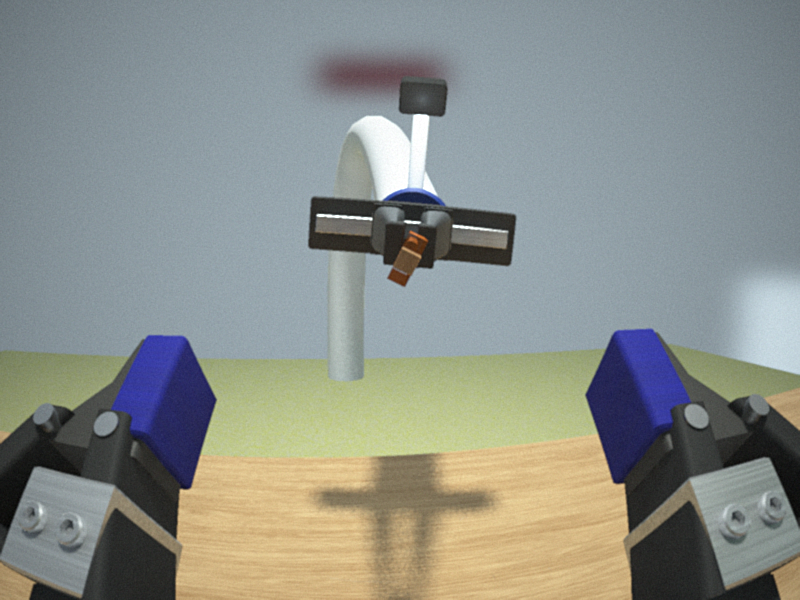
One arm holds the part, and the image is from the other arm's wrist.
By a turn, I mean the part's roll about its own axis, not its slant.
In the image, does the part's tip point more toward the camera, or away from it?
toward
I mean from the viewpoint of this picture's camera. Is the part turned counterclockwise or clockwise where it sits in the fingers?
clockwise
